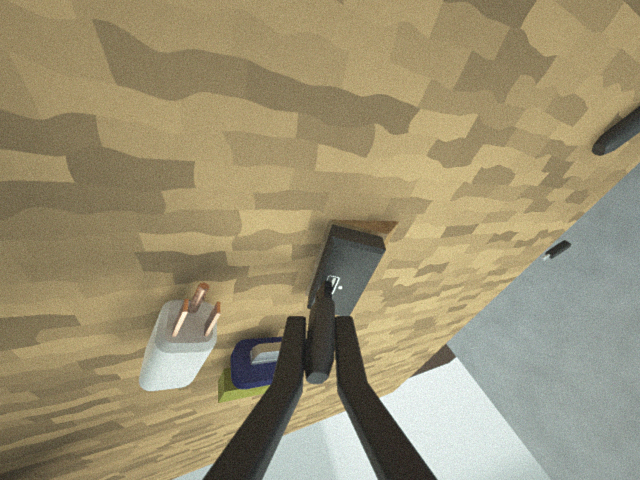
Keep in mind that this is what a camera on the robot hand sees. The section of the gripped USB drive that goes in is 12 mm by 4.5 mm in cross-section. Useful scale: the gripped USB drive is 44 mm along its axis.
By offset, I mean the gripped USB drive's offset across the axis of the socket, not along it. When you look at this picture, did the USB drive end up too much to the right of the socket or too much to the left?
left

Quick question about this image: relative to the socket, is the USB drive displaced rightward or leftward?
It's displaced leftward.

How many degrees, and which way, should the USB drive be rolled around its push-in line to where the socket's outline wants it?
10° counterclockwise.

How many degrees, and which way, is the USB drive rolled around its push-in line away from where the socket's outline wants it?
10° clockwise.

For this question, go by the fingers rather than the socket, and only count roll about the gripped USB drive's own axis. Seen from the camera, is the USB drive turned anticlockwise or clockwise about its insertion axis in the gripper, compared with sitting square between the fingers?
Clockwise
